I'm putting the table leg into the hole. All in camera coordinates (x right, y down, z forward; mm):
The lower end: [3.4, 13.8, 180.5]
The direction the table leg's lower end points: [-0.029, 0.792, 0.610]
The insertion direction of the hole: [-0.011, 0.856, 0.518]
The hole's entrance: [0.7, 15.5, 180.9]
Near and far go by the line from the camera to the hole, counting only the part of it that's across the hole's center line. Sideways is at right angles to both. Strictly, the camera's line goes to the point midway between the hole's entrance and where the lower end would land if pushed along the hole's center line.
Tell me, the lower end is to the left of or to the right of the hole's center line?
Right
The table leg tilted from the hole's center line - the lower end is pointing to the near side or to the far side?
Far side
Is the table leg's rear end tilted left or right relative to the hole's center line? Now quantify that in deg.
Right, 1.2 deg
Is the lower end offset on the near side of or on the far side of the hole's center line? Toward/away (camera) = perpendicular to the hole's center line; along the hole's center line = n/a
Far side
